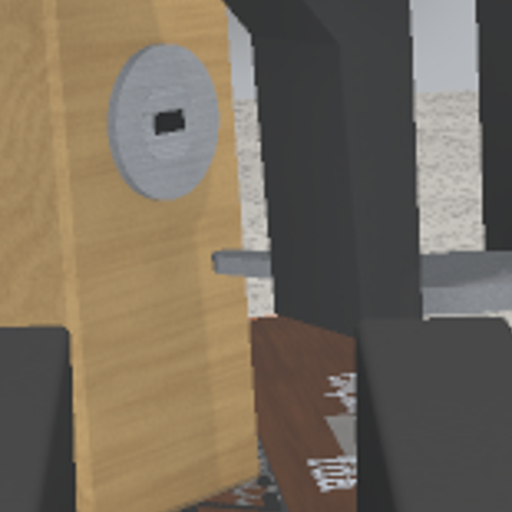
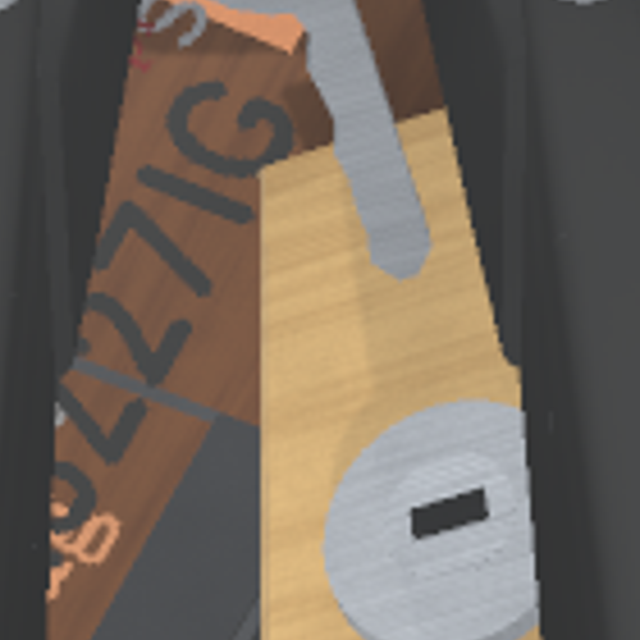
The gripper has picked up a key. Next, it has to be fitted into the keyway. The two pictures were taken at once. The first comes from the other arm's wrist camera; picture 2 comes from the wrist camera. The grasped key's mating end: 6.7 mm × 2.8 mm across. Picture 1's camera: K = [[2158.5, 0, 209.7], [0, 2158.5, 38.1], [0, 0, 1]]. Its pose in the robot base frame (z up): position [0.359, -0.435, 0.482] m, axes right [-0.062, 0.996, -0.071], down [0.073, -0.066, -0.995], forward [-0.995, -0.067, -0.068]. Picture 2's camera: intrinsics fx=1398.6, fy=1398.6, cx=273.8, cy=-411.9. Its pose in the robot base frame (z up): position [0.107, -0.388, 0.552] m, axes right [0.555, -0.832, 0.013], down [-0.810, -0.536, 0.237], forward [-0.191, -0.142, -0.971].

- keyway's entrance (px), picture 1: [169, 121]
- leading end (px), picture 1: [216, 260]
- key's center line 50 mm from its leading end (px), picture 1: [479, 283]
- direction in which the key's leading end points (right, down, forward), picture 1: [-0.73, 0.01, 0.68]
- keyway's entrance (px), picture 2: [449, 513]
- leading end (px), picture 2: [407, 268]
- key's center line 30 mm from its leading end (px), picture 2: [326, 25]
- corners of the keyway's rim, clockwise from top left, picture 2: [409, 509], [484, 486], [489, 518], [413, 541]
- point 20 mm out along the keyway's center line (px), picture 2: [378, 342]
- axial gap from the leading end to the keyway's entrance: 8.9 mm
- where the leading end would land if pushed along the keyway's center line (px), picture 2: [433, 335]
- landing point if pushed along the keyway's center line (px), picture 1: [173, 257]

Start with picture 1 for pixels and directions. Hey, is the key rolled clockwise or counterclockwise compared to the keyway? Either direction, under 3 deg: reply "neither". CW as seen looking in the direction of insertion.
neither

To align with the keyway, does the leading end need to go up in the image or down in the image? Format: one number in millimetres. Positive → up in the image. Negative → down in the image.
21.2

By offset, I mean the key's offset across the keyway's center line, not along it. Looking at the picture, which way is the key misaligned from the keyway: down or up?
Down

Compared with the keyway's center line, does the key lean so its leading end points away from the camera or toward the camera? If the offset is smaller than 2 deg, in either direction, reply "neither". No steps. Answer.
away

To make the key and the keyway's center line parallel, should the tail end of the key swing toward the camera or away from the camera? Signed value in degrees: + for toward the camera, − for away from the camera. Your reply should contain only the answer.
-2.9

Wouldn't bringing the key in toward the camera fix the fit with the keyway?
Yes

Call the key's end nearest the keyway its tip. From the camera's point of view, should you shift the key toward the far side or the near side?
The near side

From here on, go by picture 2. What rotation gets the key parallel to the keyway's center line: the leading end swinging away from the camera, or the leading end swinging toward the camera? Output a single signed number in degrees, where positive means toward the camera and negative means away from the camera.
0.6
